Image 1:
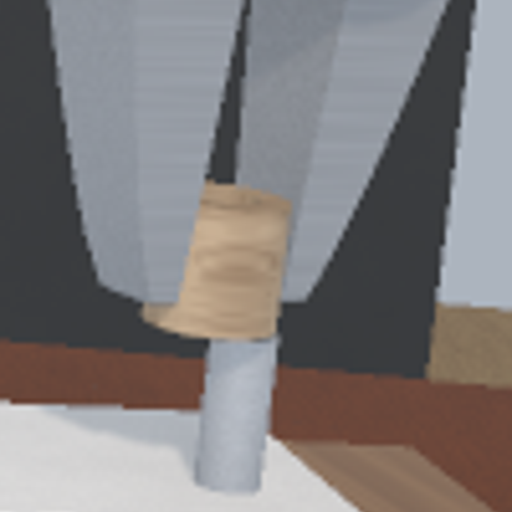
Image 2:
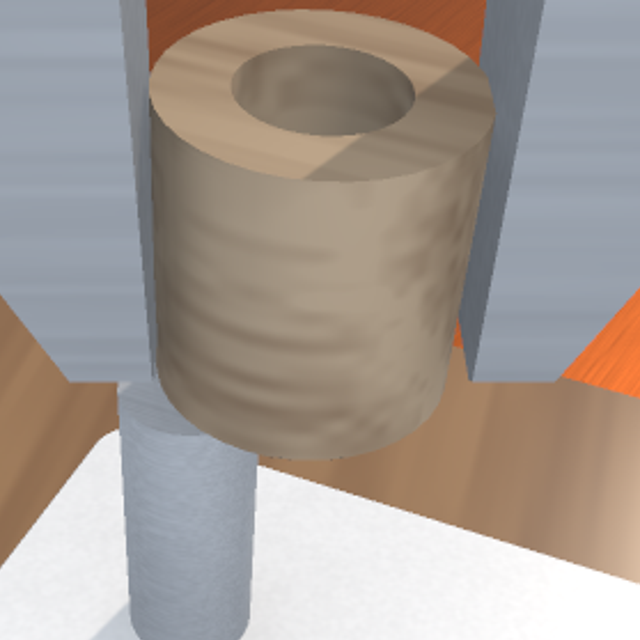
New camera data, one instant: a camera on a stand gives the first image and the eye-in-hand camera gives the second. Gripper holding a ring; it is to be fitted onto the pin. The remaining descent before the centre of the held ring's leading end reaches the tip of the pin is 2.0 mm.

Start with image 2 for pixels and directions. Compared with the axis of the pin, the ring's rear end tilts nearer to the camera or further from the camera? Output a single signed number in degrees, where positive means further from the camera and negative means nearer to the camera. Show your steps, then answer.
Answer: If it were straight, the ring would be seen about 53° from end-on
It's seen about 53° from end-on
Its rear end leans 53 - 53 = 0°
So: 0

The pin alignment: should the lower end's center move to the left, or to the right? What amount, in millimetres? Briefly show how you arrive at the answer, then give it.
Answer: Lower end at (301, 366), pin at (189, 388)
Gap along the axis ≈ 2.0 mm
Pushed straight on, it lands at (299, 389)
Its miss has a component of 109.7 px to the right
Scale that way ≈ 13.85 px/mm
Offset = 109.7 / 13.85 = 7.9 mm
So: left, 7.9 mm
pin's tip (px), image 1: (244, 333)
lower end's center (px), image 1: (208, 324)
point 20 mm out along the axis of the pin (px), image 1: (260, 207)
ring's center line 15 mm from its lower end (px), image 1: (219, 228)
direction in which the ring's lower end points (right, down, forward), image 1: [-0.09, 0.98, 0.17]
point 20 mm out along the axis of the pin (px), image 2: (188, 120)
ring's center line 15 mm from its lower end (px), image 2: (316, 169)
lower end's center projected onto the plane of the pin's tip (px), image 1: (206, 337)

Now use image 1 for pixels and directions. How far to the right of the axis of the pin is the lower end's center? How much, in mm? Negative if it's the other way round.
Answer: -5.7

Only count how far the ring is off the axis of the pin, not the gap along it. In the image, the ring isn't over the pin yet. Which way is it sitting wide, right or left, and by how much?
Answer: Left, 5.7 mm
